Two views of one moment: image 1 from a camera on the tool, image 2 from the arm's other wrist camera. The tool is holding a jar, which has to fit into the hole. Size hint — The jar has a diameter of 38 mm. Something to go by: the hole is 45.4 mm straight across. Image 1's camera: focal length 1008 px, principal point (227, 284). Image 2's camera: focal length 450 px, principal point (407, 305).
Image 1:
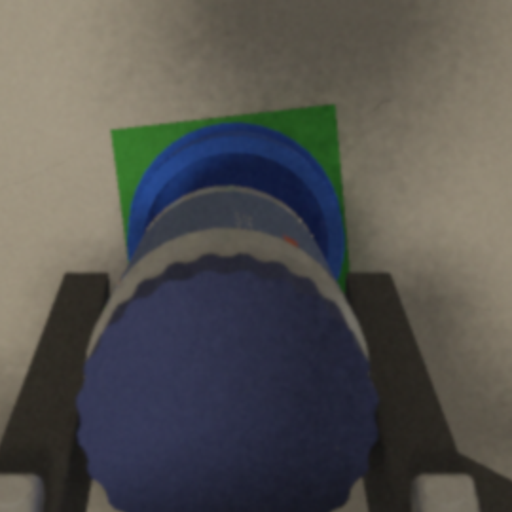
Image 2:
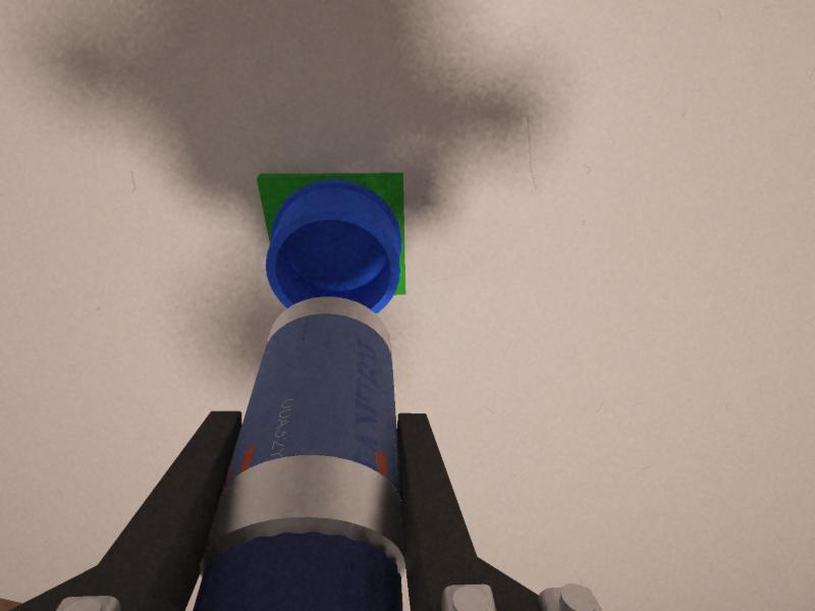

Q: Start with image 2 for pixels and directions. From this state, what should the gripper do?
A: It's lined up and straight, so slide it straight in.
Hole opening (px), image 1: (235, 245)
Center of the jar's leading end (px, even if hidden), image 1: (227, 279)
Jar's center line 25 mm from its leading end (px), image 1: (227, 307)
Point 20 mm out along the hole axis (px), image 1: (236, 260)
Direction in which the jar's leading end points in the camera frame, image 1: [0.00, -0.20, 0.98]
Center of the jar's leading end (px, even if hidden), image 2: (331, 343)
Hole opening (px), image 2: (334, 273)
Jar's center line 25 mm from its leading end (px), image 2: (324, 400)
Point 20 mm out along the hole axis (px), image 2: (330, 300)
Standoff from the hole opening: 44.1 mm
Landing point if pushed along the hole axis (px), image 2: (338, 274)
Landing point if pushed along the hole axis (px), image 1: (227, 243)
